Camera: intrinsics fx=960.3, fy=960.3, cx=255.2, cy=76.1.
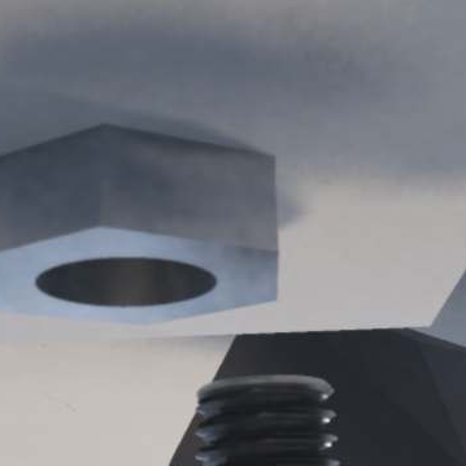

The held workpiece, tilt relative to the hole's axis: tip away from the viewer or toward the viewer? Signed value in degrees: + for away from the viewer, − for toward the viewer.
0
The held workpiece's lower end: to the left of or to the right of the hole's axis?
Right
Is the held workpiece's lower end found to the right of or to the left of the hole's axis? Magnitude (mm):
Right, 7.3 mm
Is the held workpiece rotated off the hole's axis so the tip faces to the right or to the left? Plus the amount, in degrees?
0 degrees
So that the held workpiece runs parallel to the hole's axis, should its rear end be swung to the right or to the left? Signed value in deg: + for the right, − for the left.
0
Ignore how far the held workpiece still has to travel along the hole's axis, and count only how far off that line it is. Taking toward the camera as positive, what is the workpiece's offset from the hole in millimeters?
-7.5 mm
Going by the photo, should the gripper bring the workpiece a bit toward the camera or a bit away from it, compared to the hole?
A bit toward the camera, 7.5 mm.
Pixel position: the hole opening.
[127, 284]
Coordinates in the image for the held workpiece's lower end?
[264, 387]
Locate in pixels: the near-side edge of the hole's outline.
[120, 256]
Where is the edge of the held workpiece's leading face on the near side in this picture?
[268, 374]
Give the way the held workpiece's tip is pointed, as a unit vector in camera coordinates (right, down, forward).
[-0.04, -0.88, 0.47]
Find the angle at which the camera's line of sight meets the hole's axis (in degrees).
74 degrees
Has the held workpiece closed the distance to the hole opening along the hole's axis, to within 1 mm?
No
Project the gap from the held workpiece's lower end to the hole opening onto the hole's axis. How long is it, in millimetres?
4.0 mm
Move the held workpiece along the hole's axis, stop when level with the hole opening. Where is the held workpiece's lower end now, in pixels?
[261, 316]
